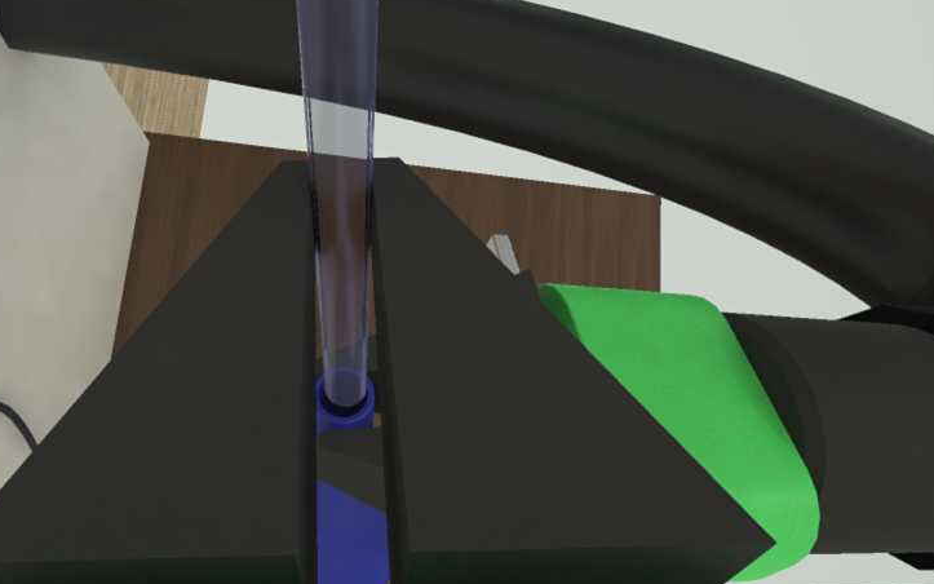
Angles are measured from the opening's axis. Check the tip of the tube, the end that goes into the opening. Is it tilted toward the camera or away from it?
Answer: Away from it
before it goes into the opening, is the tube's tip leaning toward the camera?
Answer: no
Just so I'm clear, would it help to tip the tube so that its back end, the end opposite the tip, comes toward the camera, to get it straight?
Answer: No
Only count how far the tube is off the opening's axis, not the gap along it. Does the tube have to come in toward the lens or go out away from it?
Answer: out
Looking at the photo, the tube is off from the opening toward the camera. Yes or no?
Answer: Yes
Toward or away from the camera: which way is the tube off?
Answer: Toward the camera
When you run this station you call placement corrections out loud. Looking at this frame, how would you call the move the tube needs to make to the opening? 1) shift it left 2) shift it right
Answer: 1
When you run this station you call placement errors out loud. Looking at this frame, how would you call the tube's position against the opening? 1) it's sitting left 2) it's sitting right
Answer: 2
